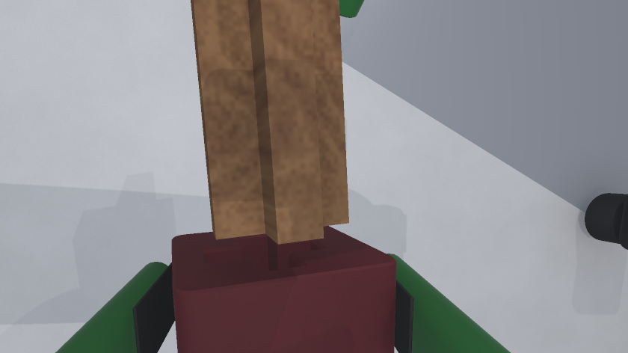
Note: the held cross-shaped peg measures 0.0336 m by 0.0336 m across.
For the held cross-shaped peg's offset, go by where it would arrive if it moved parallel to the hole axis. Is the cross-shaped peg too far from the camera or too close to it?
Too close to the camera, by 15.5 mm.
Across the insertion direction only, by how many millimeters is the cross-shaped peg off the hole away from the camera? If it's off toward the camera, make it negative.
-15.5 mm
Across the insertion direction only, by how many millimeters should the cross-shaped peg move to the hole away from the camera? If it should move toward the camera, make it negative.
+15.5 mm
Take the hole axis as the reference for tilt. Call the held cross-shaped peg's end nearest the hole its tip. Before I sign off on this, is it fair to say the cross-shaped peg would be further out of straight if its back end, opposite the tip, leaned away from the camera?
Yes
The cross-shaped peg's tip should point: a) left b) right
a
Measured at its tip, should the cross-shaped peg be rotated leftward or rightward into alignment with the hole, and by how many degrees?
Leftward, 2°
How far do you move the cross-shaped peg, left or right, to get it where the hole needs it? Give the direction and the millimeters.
4.6 mm left
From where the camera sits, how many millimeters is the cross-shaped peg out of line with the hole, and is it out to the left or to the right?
4.6 mm, to the right
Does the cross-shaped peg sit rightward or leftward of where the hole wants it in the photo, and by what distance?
Rightward, 4.6 mm
